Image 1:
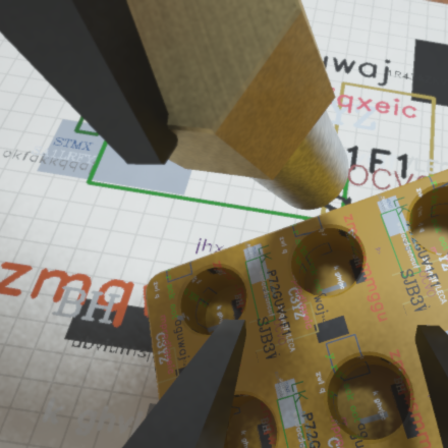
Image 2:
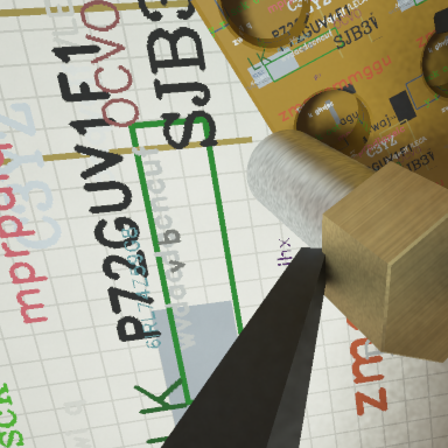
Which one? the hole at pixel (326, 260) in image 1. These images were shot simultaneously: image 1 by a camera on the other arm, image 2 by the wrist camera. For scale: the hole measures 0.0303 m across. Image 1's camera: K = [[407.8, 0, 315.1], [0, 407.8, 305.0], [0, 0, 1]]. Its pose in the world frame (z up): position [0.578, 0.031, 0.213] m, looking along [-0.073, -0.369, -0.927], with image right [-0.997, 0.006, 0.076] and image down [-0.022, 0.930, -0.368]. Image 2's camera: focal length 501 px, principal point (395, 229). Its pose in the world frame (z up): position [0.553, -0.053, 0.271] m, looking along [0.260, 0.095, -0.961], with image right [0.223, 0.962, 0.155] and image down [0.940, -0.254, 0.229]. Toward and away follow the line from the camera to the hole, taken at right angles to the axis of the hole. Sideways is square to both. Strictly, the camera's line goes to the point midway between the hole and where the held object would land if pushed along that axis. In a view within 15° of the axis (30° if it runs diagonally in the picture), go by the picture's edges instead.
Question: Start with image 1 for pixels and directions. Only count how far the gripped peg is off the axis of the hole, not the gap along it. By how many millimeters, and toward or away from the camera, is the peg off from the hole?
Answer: 21 mm away from the camera.

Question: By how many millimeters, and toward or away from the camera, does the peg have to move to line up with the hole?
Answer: 21 mm toward the camera.

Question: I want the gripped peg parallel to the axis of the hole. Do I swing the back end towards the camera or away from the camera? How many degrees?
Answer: away, 17 degrees

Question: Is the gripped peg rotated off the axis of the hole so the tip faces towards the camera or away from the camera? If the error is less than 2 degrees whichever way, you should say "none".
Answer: away
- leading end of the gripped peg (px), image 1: (309, 170)
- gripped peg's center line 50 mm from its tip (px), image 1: (258, 109)
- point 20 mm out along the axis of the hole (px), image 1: (315, 238)
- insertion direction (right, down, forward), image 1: [0.21, 0.29, 0.93]
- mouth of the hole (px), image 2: (334, 128)
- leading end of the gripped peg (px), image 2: (287, 170)
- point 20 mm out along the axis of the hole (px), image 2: (344, 145)
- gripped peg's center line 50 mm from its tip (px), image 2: (364, 225)
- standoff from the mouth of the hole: 29 mm
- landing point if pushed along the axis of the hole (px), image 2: (279, 143)
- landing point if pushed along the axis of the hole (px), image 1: (325, 211)
